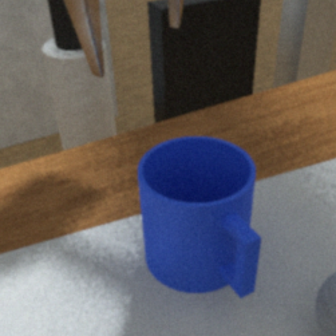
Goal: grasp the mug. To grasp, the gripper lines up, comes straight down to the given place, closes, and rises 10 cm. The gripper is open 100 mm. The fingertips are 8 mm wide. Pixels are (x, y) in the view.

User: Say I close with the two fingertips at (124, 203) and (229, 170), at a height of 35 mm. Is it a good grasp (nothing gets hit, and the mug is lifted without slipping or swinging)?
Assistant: No.
